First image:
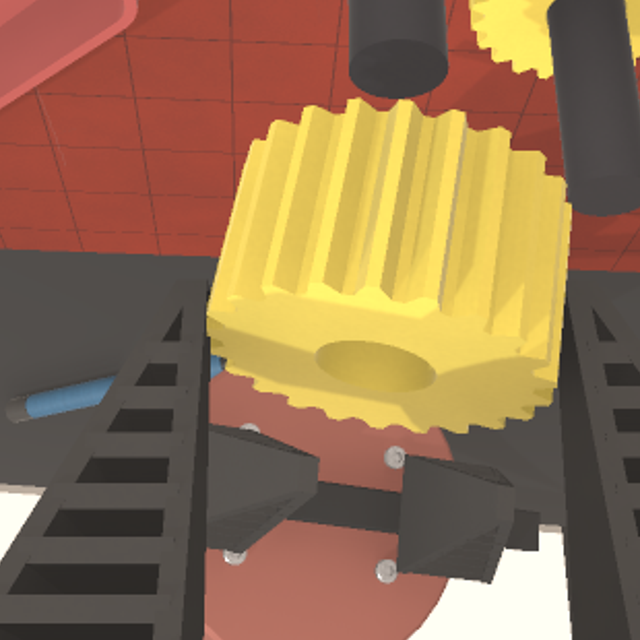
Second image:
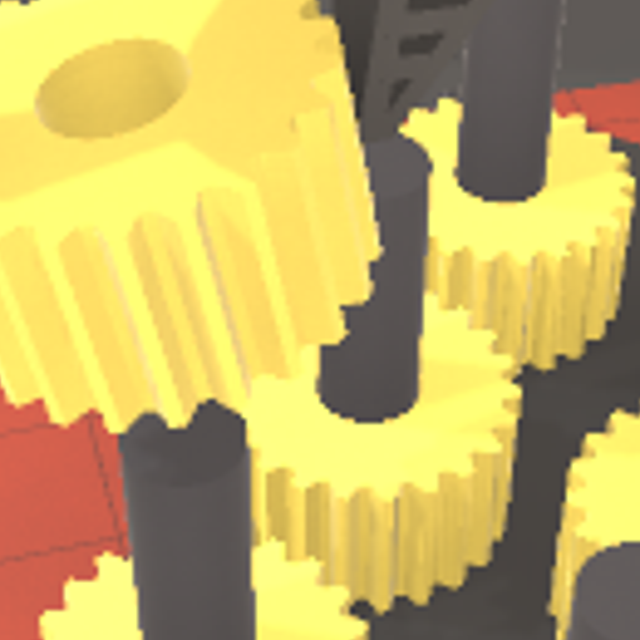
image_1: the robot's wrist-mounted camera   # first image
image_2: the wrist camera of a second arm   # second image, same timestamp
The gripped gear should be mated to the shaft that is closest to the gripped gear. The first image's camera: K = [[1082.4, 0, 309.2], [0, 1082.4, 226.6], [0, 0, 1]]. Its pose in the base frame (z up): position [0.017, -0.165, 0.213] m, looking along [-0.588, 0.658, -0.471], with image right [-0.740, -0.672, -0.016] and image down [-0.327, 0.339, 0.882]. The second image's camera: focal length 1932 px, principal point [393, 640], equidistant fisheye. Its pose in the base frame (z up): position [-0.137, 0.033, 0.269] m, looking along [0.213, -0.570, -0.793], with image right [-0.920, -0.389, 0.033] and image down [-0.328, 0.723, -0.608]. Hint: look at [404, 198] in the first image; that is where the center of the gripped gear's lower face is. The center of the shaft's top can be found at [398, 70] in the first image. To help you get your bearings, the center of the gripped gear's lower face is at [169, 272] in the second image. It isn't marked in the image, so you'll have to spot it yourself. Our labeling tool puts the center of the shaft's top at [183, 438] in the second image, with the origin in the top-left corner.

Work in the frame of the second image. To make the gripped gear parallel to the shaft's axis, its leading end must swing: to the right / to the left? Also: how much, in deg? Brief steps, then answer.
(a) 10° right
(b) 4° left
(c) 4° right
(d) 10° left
Leading end at [169, 272]
20 mm back along its center line: [119, 110]
If it were straight, that would be at [158, 102]
The difference has a component of 40.0 px to the left
At about 11.45 px/mm, that's 40.0 / 11.45 = 3.5 mm
Its tail end leans asin(3.5 / 20) = 10° that way, so its leading end points to the right
=> d
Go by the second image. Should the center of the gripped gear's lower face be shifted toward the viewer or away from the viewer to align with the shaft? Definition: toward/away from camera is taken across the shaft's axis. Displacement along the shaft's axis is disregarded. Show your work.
The second image: leading end at [169, 272], shaft at [183, 438]
The first image: leading end at [404, 198], shaft at [398, 70]
Let g be the gap along the axis, d the offset away from the second image's camera, and s the offset to the right in the second image
s ≈ -0.3 mm
In the second image it looks 15.8 mm out along the axis: 0.69 g + 0.72 d = 15.8
In the first image it looks 15.6 mm out along the axis: 0.81 g - 0.56 d + 0.18 s = 15.6
Solving: g = 20.7 mm, d = 2.1 mm
=> toward
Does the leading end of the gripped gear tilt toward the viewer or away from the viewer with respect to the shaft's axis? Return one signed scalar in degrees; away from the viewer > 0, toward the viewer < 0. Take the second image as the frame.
1
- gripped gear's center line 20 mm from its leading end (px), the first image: [378, 346]
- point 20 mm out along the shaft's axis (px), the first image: [402, 200]
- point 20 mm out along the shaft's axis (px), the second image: [173, 292]
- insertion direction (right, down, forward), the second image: [-0.03, 0.61, 0.79]
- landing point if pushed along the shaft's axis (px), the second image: [179, 424]
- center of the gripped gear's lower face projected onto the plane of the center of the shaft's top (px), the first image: [400, 61]
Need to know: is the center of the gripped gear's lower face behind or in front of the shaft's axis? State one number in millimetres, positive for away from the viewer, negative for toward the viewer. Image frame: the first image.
-2.0
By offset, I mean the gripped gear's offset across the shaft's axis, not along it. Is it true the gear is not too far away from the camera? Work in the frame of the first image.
Yes
